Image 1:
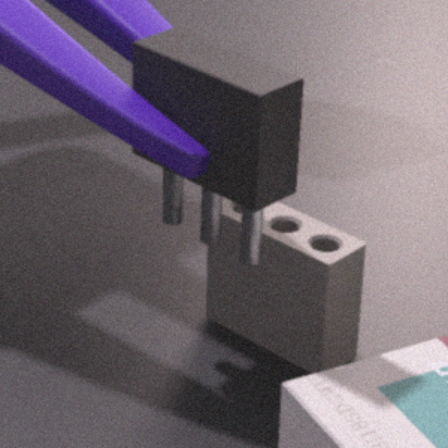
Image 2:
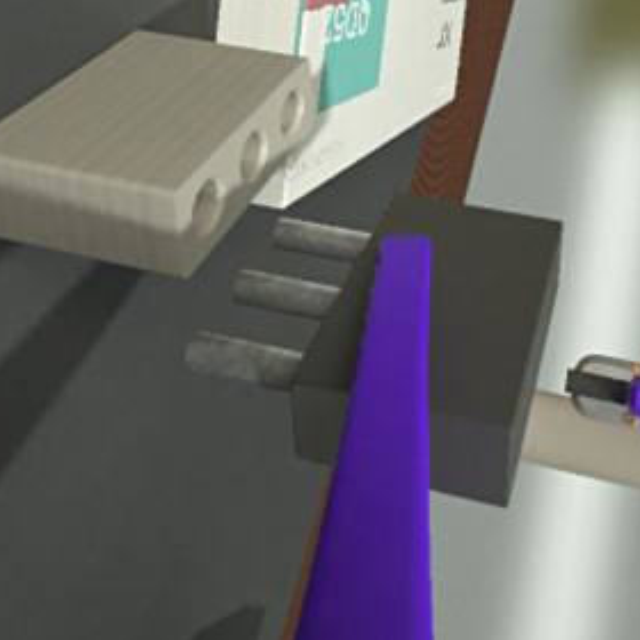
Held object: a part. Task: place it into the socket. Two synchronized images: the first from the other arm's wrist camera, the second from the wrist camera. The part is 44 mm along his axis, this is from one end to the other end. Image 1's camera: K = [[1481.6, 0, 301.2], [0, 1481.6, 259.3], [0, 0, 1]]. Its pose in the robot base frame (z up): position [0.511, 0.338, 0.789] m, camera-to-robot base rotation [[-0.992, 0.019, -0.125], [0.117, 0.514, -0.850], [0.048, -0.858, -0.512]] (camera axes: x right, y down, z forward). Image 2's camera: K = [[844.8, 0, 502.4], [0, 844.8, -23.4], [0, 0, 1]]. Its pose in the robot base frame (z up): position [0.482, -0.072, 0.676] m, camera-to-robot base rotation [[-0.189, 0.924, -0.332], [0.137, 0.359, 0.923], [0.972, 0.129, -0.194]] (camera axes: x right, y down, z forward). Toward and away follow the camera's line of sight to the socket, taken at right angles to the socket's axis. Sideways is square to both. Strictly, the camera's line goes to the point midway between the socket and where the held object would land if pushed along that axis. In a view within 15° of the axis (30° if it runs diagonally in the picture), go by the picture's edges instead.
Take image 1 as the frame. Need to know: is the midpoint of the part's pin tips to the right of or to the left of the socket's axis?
Left

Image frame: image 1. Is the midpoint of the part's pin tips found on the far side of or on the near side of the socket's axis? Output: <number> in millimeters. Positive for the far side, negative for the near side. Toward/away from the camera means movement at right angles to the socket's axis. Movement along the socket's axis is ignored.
-8.7

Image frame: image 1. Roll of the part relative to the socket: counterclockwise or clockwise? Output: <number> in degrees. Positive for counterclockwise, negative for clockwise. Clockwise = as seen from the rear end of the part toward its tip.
0

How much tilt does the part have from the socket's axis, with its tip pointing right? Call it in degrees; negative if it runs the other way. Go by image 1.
-1
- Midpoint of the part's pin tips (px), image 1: (210, 239)
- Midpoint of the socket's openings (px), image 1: (285, 224)
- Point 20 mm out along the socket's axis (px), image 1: (289, 146)
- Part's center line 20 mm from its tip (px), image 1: (213, 160)
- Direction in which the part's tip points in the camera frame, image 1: [-0.06, 0.86, 0.51]
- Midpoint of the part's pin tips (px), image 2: (240, 286)
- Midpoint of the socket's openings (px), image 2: (254, 155)
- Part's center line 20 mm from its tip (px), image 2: (372, 313)
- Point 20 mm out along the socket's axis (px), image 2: (386, 179)
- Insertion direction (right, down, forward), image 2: [-0.97, -0.13, 0.19]
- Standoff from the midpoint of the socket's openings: 0.3 mm
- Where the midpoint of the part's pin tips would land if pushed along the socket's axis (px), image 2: (239, 285)
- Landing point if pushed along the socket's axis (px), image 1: (210, 240)
